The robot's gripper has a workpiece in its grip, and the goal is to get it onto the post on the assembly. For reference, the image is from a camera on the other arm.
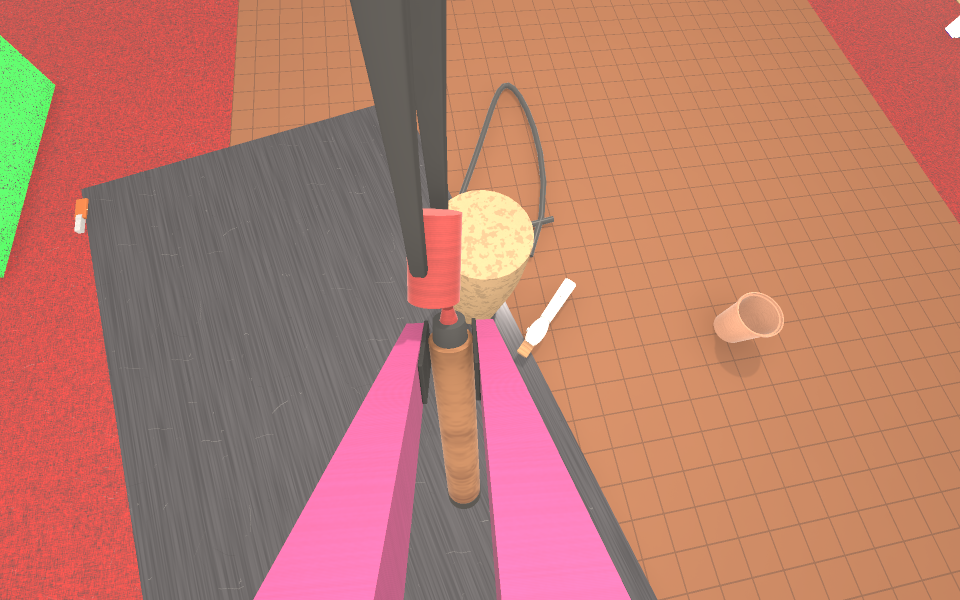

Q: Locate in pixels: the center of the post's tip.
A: (447, 307)
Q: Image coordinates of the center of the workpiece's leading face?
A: (433, 300)
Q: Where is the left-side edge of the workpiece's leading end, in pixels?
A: (407, 300)
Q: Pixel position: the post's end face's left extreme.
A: (442, 307)
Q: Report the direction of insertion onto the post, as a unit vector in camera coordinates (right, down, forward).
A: [0.03, 0.83, 0.56]
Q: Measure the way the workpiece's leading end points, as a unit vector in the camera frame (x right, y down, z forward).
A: [-0.04, 0.94, 0.33]
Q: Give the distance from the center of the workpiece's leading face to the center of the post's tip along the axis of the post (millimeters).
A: 2.3
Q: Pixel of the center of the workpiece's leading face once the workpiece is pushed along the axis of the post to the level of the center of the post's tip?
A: (434, 305)
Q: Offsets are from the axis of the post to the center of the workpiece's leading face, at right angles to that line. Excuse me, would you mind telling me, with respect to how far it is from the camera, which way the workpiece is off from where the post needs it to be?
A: Too far from the camera
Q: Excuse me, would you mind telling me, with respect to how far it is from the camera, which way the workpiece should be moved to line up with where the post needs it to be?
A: Nearer the camera
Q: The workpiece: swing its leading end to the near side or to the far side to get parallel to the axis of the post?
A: Far side
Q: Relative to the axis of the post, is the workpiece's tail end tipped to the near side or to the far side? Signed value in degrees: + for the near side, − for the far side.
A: -13.6
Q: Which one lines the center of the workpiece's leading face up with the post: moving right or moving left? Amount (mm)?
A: 4.3 mm right
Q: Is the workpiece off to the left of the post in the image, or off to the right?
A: It's off to the left.
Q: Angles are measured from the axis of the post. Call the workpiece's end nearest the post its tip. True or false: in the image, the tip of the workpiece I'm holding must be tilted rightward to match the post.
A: True
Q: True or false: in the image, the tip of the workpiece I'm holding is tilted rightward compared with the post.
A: False
